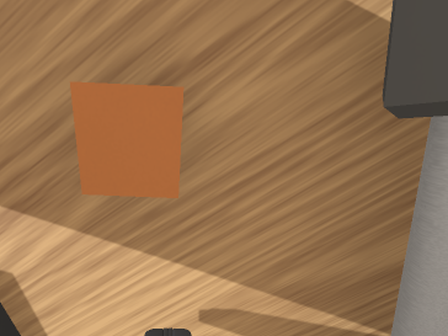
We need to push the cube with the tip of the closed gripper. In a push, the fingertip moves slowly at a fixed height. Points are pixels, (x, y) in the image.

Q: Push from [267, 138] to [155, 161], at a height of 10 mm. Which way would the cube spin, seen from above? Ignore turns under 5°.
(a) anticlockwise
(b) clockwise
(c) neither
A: b
